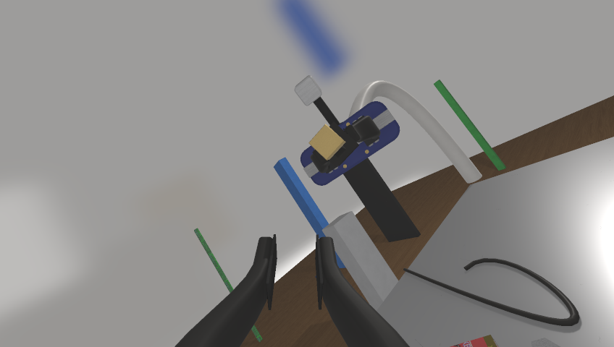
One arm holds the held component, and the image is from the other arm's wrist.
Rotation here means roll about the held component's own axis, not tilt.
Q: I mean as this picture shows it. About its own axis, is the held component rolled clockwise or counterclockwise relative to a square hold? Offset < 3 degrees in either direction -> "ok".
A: Counterclockwise

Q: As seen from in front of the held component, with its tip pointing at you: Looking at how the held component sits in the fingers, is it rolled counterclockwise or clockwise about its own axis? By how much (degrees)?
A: Counterclockwise, 13 degrees

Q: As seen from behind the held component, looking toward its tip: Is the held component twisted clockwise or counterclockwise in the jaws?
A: Clockwise

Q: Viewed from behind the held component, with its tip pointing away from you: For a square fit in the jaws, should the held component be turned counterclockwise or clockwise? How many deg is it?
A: Counterclockwise, 13 degrees
